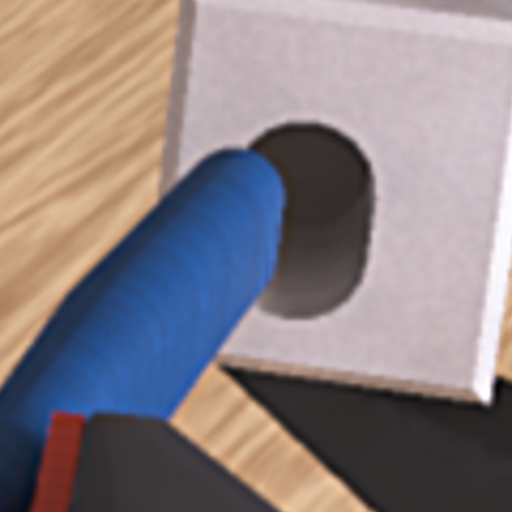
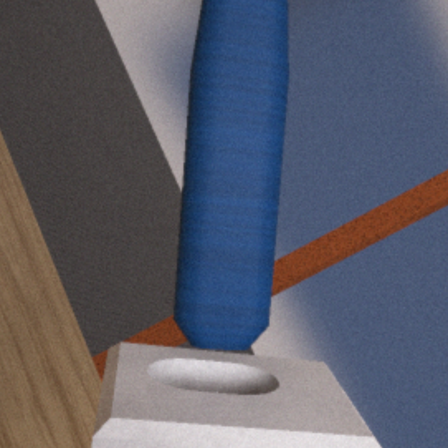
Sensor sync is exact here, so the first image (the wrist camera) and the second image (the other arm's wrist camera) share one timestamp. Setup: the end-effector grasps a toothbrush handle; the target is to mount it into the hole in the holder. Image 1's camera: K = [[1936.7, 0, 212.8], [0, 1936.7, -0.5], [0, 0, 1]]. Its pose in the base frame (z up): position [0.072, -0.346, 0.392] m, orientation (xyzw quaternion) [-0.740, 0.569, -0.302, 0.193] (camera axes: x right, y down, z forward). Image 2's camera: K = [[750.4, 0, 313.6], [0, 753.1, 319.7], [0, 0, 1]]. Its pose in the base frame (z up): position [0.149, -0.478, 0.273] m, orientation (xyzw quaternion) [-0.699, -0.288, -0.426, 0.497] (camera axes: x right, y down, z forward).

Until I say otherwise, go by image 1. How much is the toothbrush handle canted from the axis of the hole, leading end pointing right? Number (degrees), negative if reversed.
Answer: 9
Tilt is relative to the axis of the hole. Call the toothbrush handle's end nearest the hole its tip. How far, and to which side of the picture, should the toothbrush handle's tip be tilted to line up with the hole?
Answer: 9° to the left
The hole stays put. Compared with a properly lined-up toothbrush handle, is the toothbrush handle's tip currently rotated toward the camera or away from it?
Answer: The tip is rotated 3° toward the camera.
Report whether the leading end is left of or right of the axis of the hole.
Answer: left
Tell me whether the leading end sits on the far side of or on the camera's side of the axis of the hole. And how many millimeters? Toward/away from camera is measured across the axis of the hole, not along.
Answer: 0 mm
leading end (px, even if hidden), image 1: (242, 213)
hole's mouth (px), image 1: (299, 221)
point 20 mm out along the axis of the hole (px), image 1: (290, 282)
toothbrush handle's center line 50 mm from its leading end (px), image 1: (77, 407)
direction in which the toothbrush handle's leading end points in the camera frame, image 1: [0.25, -0.18, 0.95]
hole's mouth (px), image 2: (214, 376)
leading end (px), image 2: (219, 347)
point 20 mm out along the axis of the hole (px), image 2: (232, 248)
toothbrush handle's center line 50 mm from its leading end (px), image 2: (244, 26)
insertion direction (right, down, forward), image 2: [-0.17, 0.96, 0.24]
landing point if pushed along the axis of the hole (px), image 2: (217, 364)
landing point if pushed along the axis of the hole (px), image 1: (244, 204)
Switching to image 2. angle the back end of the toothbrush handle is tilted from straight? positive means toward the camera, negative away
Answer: -9°
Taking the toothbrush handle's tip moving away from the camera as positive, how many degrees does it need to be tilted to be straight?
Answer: 9°
